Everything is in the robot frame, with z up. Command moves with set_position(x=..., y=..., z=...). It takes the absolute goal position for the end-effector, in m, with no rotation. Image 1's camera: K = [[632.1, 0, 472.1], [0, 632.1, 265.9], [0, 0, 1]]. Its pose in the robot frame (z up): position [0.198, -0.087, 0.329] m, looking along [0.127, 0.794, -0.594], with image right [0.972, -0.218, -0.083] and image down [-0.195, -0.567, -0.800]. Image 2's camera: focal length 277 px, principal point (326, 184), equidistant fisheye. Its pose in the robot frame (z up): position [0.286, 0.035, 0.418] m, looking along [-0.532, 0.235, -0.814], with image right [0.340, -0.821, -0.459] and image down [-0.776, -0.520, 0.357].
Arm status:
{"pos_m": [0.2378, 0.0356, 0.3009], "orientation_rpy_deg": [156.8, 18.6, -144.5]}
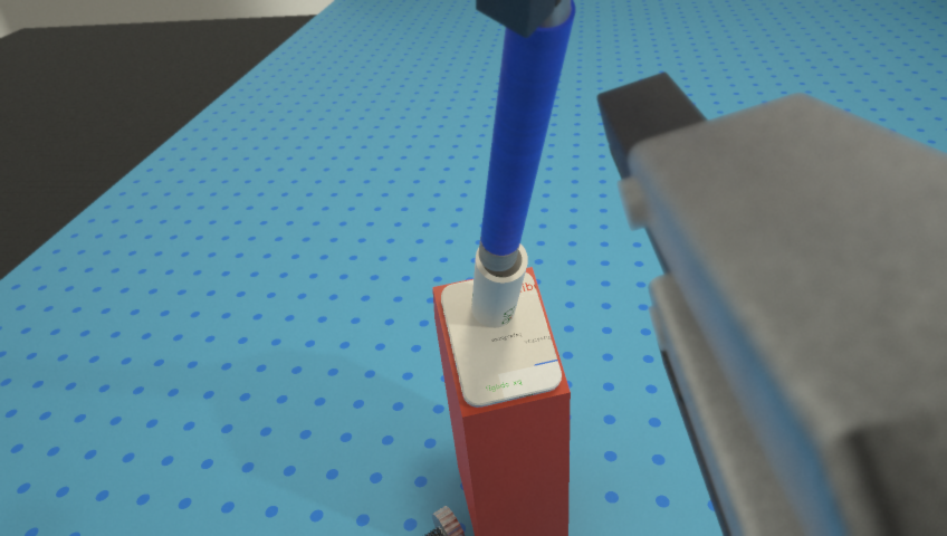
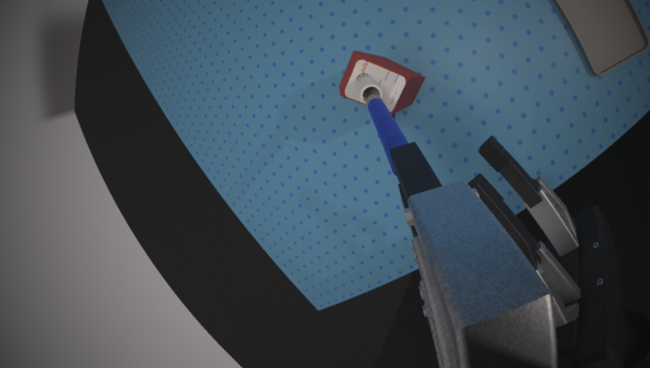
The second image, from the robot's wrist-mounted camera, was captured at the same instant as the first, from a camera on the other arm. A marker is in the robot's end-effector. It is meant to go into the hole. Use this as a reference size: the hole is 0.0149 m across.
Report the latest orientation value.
[156.8, 18.6, -144.5]

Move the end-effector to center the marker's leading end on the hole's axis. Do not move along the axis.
set_position(x=0.2405, y=0.0375, z=0.3019)
